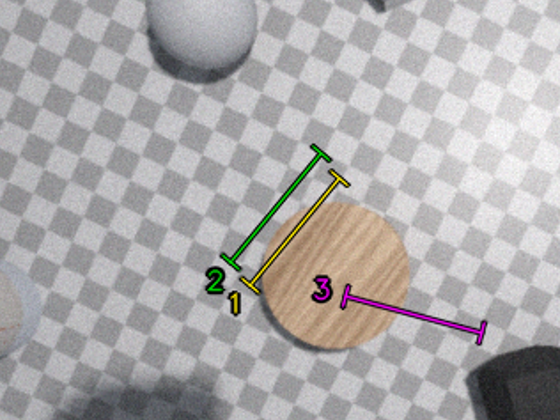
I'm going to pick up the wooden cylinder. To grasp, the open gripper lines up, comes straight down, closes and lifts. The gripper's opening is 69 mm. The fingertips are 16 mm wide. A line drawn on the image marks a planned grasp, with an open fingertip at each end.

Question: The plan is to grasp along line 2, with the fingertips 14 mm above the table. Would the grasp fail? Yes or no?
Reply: Yes
